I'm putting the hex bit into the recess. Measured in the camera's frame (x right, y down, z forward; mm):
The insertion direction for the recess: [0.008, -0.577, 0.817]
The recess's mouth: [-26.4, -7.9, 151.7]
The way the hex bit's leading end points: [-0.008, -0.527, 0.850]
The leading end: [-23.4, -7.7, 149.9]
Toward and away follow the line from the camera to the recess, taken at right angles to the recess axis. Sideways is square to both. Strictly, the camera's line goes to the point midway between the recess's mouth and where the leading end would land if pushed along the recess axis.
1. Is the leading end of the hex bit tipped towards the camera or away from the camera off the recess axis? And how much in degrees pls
away, 4 degrees
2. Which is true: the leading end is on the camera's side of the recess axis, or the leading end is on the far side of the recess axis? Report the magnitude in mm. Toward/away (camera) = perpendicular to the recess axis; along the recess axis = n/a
camera's side, 1.8 mm
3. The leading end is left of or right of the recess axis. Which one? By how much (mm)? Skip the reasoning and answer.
right, 2.6 mm
